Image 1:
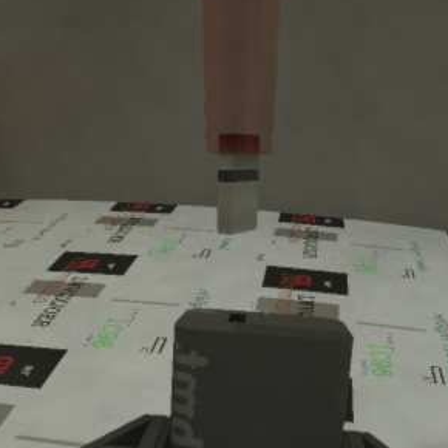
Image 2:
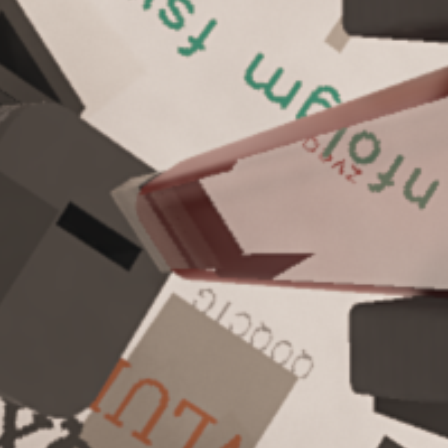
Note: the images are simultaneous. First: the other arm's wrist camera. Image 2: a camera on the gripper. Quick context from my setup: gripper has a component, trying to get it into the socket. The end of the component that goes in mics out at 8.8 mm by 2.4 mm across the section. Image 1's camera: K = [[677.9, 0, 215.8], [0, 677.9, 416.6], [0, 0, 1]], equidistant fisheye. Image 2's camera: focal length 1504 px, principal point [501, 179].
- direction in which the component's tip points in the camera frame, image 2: [-0.54, 0.07, 0.84]
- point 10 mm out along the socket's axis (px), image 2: [139, 241]
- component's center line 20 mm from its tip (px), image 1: [240, 103]
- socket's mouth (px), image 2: [99, 236]
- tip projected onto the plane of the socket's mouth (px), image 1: [232, 319]

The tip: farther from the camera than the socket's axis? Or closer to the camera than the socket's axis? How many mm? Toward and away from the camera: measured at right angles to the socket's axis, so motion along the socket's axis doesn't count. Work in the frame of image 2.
1.3 mm closer

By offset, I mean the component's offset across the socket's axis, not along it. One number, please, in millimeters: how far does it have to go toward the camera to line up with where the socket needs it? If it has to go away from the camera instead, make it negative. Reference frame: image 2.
-1.3 mm

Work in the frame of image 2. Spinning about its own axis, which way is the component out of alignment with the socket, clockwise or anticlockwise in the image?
It's out clockwise.

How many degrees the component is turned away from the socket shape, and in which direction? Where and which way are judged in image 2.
25° clockwise
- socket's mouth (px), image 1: [237, 317]

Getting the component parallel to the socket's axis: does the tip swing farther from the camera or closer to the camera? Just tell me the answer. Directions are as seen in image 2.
closer

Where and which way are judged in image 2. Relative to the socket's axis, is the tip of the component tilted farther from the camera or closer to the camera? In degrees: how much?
4° farther
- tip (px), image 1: [237, 231]
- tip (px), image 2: [145, 225]
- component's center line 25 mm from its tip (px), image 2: [253, 210]
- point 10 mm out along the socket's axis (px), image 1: [241, 255]
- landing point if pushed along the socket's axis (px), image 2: [89, 220]

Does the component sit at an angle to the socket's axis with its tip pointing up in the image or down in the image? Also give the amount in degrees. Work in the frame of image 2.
4° down

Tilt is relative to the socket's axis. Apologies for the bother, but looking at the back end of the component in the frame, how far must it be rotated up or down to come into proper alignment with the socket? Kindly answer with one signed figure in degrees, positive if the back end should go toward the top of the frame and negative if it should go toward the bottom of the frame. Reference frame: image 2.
-4°
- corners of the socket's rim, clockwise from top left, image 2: [70, 200], [142, 249], [128, 272], [55, 224]
